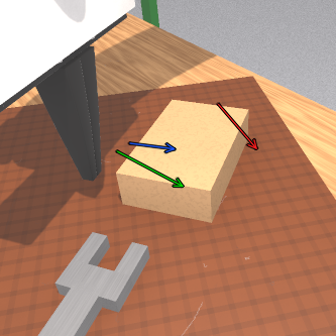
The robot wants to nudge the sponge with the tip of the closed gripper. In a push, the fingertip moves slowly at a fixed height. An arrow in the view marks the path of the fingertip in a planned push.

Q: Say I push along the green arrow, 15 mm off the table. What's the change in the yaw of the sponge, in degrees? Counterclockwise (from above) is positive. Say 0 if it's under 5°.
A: 38

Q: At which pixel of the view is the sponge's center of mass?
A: (189, 153)

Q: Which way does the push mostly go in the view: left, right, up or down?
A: right

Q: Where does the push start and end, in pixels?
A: From (117, 151) to (182, 186)
